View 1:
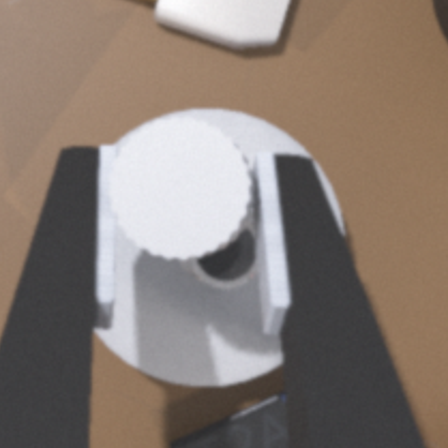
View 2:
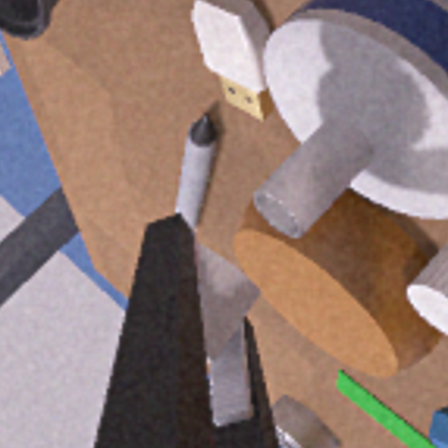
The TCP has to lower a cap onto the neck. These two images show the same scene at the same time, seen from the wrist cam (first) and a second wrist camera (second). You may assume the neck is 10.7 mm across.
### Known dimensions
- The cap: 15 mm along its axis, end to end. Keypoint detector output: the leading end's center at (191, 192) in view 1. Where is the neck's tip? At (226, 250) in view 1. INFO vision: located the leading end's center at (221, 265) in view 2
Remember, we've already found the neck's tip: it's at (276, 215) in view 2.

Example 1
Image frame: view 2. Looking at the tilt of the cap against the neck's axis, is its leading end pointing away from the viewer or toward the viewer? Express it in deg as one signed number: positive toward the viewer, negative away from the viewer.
8
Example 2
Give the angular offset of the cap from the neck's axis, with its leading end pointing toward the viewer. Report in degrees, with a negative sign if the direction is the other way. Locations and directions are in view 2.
8
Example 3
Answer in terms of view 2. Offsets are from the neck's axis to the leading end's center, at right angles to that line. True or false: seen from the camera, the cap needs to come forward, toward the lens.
True
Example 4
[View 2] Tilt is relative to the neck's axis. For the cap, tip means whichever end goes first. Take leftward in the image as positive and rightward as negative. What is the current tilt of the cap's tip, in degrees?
8°
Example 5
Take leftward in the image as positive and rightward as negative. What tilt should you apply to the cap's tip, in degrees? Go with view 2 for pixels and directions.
-8°
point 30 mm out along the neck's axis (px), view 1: (259, 254)
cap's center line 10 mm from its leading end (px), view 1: (183, 189)
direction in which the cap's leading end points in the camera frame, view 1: [0.19, 0.17, 0.97]
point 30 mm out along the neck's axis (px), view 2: (152, 345)
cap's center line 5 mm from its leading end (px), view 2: (204, 288)
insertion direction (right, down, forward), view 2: [0.69, -0.67, 0.26]
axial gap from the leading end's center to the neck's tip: 10 mm
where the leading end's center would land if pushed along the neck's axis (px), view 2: (259, 225)
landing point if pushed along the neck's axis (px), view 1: (184, 194)
